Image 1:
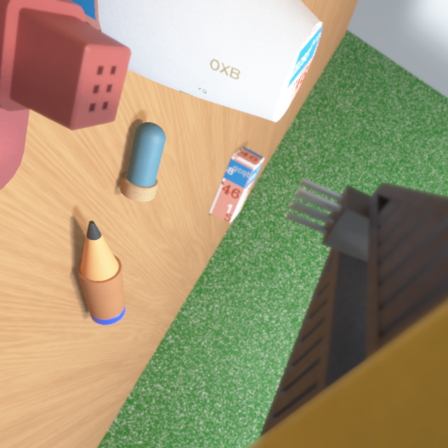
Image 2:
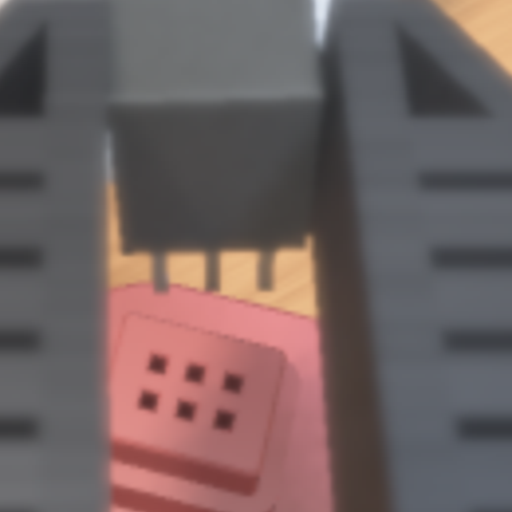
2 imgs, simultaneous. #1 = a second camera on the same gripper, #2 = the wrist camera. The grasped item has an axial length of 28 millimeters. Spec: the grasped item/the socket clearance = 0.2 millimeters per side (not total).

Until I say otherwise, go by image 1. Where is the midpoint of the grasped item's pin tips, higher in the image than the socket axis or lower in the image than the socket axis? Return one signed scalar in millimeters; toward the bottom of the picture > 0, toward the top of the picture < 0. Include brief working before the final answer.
Tip at (294, 198), socket at (103, 89)
Gap along the axis ≈ 39.1 mm
Pushed straight in, it lands at (102, 95)
Its miss has a component of 5.8 px toward the bottom of the picture
Scale that way ≈ 5.45 px/mm
Offset = 5.8 / 5.45 = 1.1 mm
Answer: 1.1

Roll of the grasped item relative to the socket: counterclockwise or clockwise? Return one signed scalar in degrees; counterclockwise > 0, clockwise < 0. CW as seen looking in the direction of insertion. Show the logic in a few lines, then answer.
Across its tip, its midline runs from (287, 211) to (300, 184)
Matched to the socket, that would run from (286, 214) to (301, 181)
So it's rolled about 15° counterclockwise
Answer: 15

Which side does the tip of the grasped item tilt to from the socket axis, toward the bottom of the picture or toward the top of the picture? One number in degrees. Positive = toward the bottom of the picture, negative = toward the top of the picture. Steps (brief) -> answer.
Tip at (294, 198)
10 mm back along its center line: (337, 216)
If it were straight, that would be at (336, 220)
The difference has a component of 4.6 px toward the top of the picture
At about 4.63 px/mm, that's 4.6 / 4.63 = 1.0 mm
Its rear end leans asin(1.0 / 10) = 6° that way, so its tip points toward the bottom of the picture
Answer: 6

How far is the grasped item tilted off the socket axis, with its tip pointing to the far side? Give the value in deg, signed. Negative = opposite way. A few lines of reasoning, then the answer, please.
Tip at (294, 198)
10 mm back along its center line: (337, 216)
If it were straight, that would be at (336, 220)
The difference has a component of 0.6 px to the far side
At about 0.57 px/mm, that's 0.6 / 0.57 = 1.1 mm
Its rear end leans asin(1.1 / 10) = 6° that way, so its tip points to the near side
Answer: -6
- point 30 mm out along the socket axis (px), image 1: (255, 171)
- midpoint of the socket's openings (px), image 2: (190, 391)
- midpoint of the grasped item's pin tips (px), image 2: (211, 261)
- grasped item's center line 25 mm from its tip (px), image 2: (210, 63)
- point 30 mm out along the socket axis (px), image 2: (194, 295)
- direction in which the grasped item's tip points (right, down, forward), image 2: [0.07, 0.54, 0.84]
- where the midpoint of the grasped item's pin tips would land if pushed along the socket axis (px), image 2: (202, 395)
